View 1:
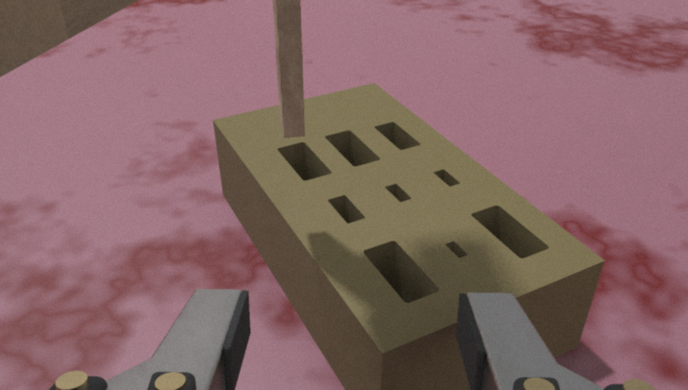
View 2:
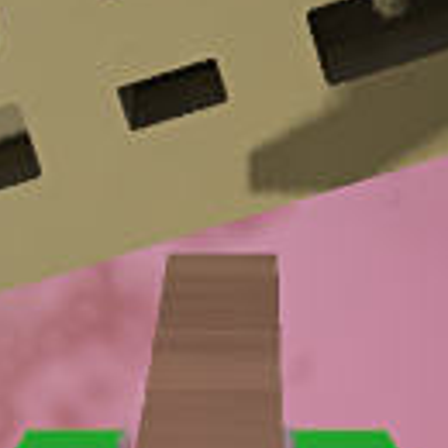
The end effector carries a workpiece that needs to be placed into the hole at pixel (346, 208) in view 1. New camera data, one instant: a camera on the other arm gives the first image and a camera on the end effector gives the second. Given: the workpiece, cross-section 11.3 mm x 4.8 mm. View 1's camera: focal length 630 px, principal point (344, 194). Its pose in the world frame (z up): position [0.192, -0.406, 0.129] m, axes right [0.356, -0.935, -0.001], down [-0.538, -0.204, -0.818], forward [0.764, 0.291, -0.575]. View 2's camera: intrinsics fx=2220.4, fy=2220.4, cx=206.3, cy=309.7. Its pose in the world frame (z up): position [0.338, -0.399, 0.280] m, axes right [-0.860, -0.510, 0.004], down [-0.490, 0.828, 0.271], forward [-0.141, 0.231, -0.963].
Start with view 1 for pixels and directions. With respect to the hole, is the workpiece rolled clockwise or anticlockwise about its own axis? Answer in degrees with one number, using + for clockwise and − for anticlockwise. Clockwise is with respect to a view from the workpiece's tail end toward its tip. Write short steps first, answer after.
Across its tip, its midline runs from (281, 126) to (302, 125)
Matched to the hole, that would run from (282, 128) to (301, 124)
So it's rolled about 18° clockwise
Answer: 18
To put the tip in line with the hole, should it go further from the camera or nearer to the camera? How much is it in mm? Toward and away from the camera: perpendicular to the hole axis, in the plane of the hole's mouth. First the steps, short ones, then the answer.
Tip at (291, 126), hole at (346, 208)
Gap along the axis ≈ 29.0 mm
Pushed straight in, it lands at (297, 226)
Its miss has a component of 16.5 px nearer to the camera
Scale that way ≈ 2.33 px/mm
Offset = 16.5 / 2.33 = 7.1 mm
Answer: further, 7.1 mm
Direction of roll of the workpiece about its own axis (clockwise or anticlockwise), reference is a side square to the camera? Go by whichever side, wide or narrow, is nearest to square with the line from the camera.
anticlockwise
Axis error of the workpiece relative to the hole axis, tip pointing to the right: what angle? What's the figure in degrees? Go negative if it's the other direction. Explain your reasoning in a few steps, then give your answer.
Tip at (291, 126)
20 mm back along its center line: (287, 41)
If it were straight, that would be at (287, 42)
The difference has a component of 0.6 px to the right
At about 4.77 px/mm, that's 0.6 / 4.77 = 0.1 mm
Its tail end leans asin(0.1 / 20) = 0° that way
Answer: 0
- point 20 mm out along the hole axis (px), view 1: (346, 143)
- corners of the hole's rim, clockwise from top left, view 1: (327, 199), (344, 194), (365, 218), (347, 223)
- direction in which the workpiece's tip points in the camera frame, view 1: [0.00, 0.83, 0.55]
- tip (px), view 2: (222, 275)
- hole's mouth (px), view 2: (172, 94)
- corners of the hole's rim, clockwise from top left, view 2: (115, 87), (215, 56), (229, 101), (130, 132)
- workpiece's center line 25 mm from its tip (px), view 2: (218, 342)
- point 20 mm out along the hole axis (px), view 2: (170, 128)
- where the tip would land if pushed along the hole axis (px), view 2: (219, 210)
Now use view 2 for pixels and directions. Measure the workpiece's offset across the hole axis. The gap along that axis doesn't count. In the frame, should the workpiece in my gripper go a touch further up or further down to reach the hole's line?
up
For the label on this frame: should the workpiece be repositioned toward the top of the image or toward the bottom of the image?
Top
